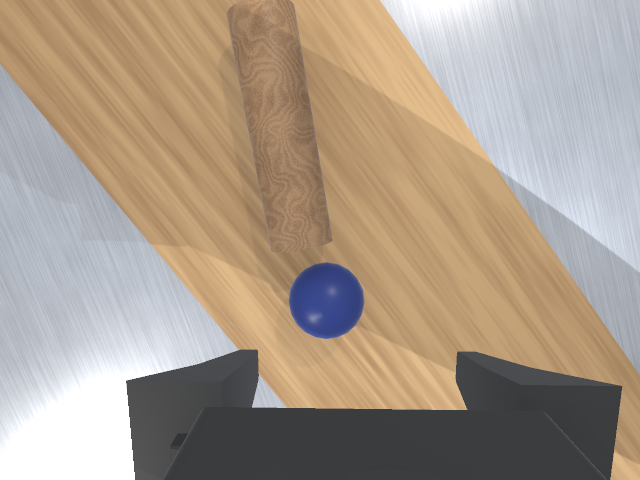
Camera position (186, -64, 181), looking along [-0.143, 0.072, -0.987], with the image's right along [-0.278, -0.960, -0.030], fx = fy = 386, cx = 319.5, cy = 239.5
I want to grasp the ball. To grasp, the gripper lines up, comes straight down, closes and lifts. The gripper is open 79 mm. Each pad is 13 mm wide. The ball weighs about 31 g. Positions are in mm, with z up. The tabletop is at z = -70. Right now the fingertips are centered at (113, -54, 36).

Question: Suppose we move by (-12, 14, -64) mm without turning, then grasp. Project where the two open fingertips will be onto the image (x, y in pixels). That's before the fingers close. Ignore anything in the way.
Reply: (263, 335) and (401, 336)

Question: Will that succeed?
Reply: No
